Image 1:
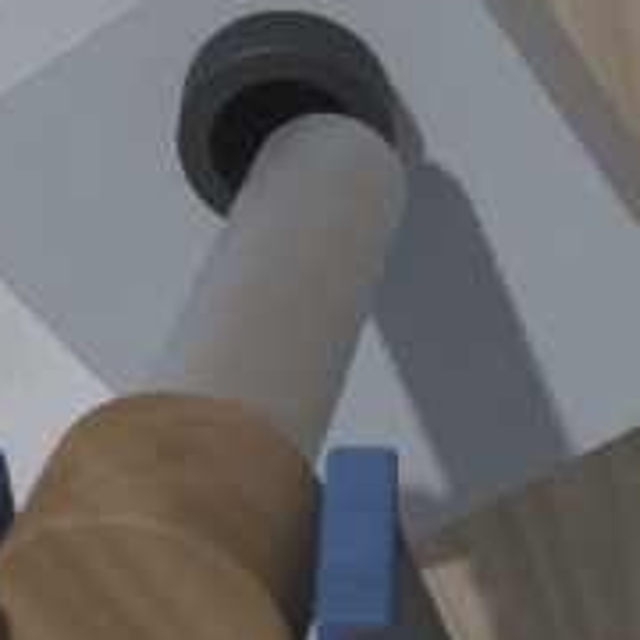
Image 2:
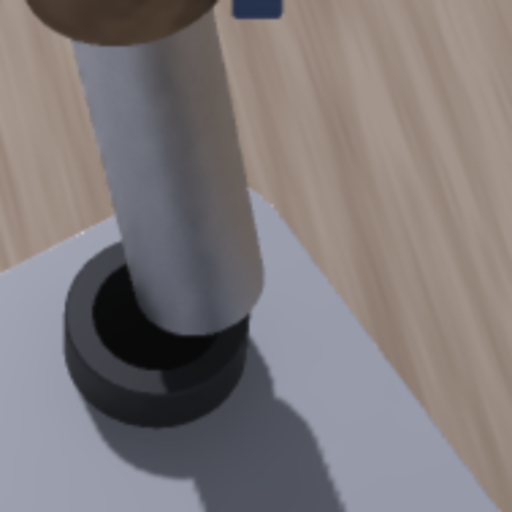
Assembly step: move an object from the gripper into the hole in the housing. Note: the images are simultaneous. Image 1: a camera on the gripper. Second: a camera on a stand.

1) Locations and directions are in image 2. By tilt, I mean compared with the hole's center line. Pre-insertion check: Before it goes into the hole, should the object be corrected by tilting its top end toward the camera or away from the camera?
Its top end should be tilted 5° toward the camera.
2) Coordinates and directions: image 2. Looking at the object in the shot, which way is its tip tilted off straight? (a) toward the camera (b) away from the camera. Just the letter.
a
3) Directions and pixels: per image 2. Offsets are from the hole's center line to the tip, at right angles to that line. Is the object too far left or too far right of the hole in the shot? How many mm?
Right, 5.3 mm
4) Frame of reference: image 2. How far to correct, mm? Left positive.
5.3 mm
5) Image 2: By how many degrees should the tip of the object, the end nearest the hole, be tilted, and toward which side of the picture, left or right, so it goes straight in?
10° to the left
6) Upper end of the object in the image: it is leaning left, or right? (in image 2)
left
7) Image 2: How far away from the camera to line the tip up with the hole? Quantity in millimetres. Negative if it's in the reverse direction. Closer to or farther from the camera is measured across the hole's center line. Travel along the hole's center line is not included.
-0.2
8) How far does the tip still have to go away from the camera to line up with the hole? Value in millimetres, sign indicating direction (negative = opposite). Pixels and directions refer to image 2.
-0.2
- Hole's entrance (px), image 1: (285, 147)
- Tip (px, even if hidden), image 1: (332, 182)
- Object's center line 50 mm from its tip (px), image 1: (222, 441)
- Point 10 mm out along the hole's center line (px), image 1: (282, 196)
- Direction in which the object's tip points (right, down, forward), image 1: [0.14, -0.61, 0.78]
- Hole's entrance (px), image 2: (157, 313)
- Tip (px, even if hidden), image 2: (200, 284)
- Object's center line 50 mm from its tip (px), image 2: (143, 28)
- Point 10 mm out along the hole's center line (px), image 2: (159, 273)
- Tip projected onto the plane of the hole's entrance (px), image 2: (198, 314)
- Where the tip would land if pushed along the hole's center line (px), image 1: (333, 146)
